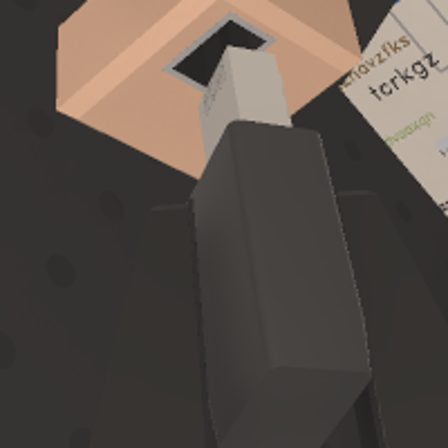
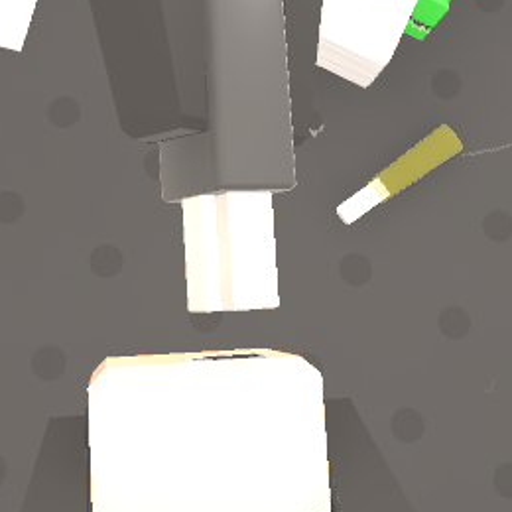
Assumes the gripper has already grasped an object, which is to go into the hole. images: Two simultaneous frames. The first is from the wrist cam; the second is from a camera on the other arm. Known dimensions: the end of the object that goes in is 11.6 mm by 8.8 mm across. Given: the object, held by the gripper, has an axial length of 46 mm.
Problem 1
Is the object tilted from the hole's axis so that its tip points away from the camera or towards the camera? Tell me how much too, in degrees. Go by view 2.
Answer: 2° away

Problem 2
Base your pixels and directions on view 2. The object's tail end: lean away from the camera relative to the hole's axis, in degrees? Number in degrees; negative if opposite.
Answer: -2

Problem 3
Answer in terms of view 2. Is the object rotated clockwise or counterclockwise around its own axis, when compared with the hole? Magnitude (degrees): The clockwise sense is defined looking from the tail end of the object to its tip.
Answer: 23° counterclockwise

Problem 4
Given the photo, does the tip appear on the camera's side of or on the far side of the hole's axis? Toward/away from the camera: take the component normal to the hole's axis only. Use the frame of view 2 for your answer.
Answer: Camera's side
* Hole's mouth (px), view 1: (219, 54)
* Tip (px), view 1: (235, 78)
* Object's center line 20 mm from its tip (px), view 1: (256, 201)
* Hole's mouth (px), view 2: (234, 356)
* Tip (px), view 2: (234, 309)
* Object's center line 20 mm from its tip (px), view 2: (224, 159)
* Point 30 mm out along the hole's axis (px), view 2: (221, 135)
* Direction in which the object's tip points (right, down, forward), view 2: [0.06, 0.99, -0.13]
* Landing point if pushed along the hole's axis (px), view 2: (236, 357)
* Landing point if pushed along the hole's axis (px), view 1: (230, 45)
